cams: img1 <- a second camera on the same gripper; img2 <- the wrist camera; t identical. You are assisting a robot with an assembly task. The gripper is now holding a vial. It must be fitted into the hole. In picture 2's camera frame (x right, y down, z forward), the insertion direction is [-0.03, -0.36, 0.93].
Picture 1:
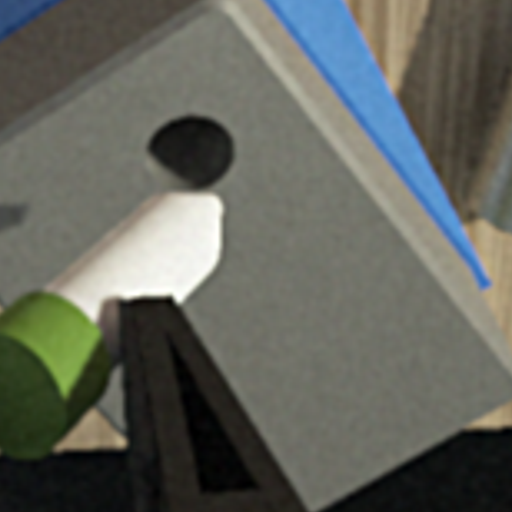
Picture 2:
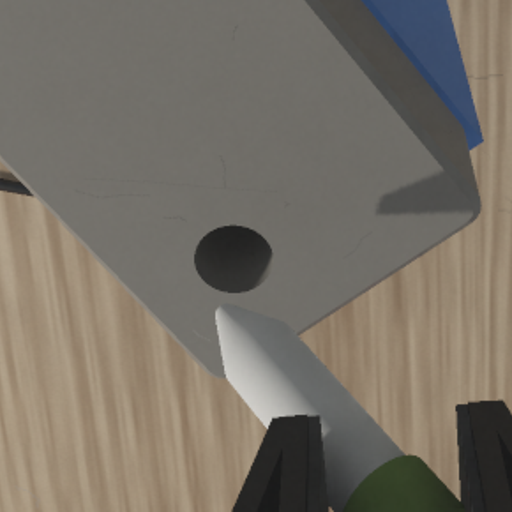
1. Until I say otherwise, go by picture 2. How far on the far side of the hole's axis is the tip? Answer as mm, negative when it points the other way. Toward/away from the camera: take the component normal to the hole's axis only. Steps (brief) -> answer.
Picture 2: tip at (223, 311), hole at (233, 259)
Picture 1: tip at (210, 204), hole at (190, 153)
Let g be the gap along the axis, d the offset away from picture 2's camera, and s the offset to the right in picture 2
s ≈ -0.5 mm
In picture 2 it looks 6.5 mm out along the axis: 0.54 g + 0.84 d = 6.5
In picture 1 it looks 5.9 mm out along the axis: 0.57 g - 0.76 d - 0.32 s = 5.9
Solving: g = 11.0 mm, d = 0.7 mm
So: 0.7

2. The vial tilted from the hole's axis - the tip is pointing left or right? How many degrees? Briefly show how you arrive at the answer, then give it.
Tip at (223, 311)
30 mm back along its center line: (358, 470)
If it were straight, that would be at (202, 478)
The difference has a component of 157.0 px right
At about 9.22 px/mm, that's 157.0 / 9.22 = 17.0 mm
Its back end leans asin(17.0 / 30) = 35° that way, so its tip points left
So: Left, 35°

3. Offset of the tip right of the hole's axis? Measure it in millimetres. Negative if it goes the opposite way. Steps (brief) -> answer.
Tip at (223, 311), hole at (233, 259)
Gap along the axis ≈ 11.0 mm
Pushed straight in, it lands at (229, 263)
Its miss has a component of 4.0 px left
Scale that way ≈ 7.38 px/mm
Offset = 4.0 / 7.38 = 0.5 mm
So: -0.5

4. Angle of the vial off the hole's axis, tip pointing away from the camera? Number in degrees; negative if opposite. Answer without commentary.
-4

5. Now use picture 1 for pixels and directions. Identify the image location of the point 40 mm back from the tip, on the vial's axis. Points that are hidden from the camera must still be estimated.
(25, 379)

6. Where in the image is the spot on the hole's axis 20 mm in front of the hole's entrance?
(217, 260)

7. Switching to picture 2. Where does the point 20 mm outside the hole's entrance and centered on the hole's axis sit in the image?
(223, 350)

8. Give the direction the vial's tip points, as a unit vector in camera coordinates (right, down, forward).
[-0.58, -0.41, 0.70]

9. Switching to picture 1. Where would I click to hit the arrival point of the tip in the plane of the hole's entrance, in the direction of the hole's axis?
(195, 149)
